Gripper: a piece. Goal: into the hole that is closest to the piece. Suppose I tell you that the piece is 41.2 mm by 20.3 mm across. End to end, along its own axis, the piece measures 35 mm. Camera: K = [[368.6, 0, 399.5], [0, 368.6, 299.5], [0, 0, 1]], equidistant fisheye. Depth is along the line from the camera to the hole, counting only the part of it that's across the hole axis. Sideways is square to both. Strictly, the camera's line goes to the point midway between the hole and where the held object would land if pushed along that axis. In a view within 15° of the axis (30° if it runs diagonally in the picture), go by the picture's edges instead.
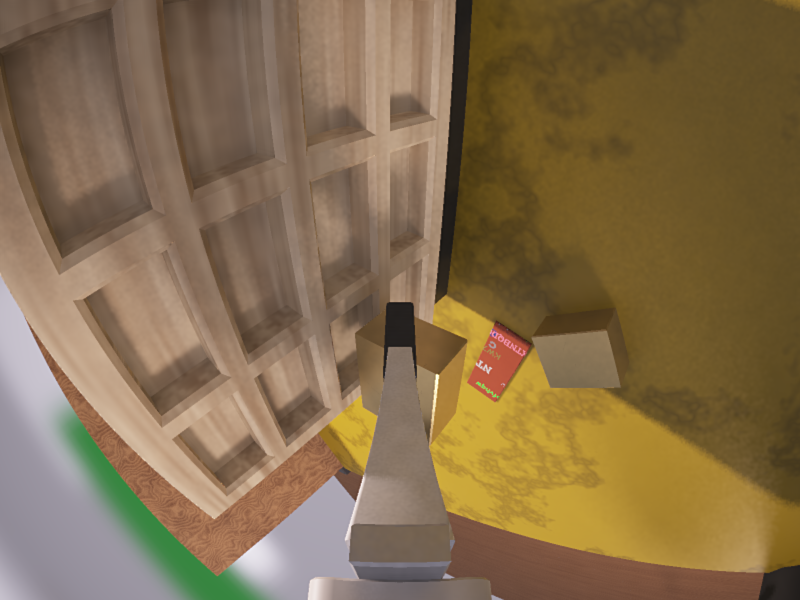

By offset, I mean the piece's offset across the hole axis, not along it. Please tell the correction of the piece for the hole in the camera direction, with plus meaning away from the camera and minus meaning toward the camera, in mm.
+2 mm
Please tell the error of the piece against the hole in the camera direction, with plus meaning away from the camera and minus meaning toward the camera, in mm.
-2 mm
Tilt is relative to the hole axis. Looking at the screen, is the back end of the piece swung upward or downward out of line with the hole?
upward
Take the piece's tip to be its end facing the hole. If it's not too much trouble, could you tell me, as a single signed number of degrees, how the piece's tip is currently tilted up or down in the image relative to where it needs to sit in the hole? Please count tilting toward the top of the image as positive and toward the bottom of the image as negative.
-5°
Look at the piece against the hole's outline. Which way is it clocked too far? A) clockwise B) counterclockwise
A
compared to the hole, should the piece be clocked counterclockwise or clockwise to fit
counterclockwise
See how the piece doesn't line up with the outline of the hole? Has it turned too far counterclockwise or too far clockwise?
clockwise
